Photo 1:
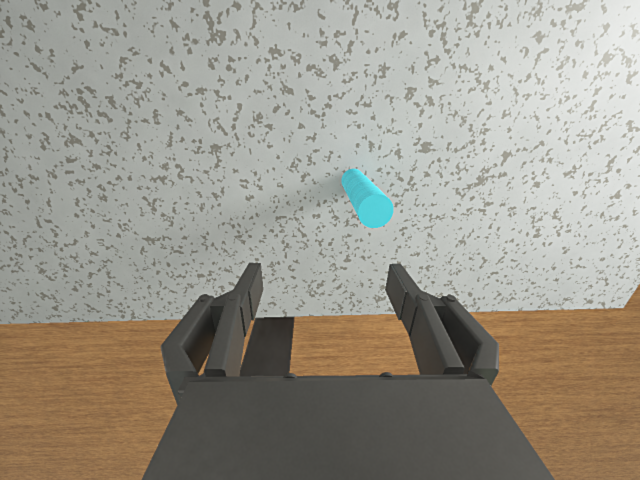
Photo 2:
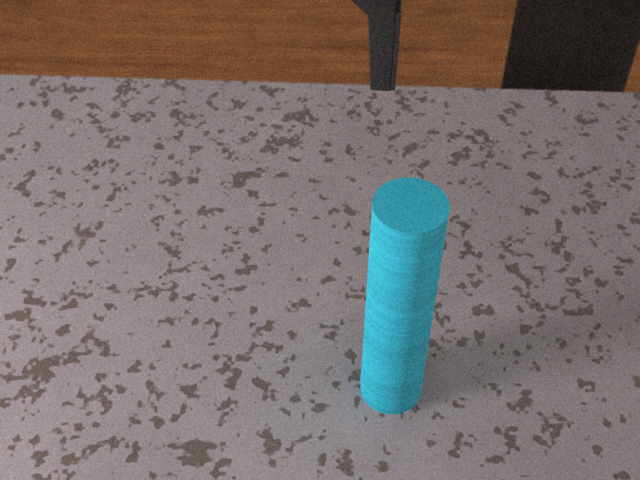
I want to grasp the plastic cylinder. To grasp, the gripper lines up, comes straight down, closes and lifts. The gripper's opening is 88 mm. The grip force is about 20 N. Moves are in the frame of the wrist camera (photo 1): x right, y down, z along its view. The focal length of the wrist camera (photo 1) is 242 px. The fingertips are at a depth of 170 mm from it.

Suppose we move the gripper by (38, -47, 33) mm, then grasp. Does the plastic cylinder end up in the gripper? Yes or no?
Yes

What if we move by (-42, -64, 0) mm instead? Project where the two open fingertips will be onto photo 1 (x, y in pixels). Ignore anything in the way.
(202, 185) and (328, 187)

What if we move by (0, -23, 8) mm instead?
(264, 242) and (384, 243)
